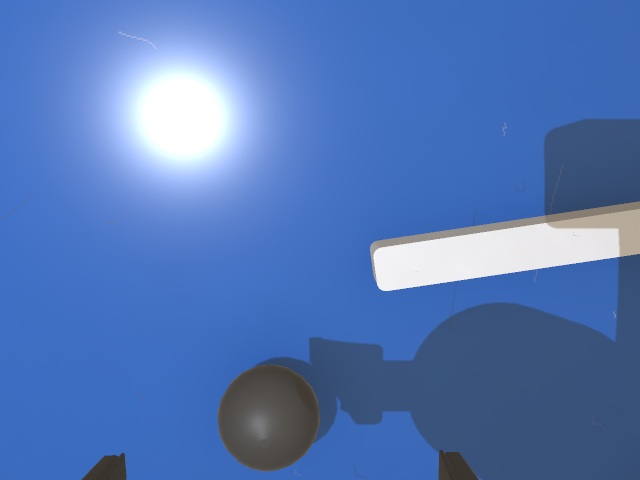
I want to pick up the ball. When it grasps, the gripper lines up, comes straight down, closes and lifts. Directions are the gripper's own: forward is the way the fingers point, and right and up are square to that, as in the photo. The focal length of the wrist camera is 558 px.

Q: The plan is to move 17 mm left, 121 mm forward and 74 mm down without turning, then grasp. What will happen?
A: It slips out of the fingers as they lift.

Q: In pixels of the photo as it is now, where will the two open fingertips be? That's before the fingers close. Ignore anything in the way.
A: [184, 465] and [347, 464]

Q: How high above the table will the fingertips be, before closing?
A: 39 mm
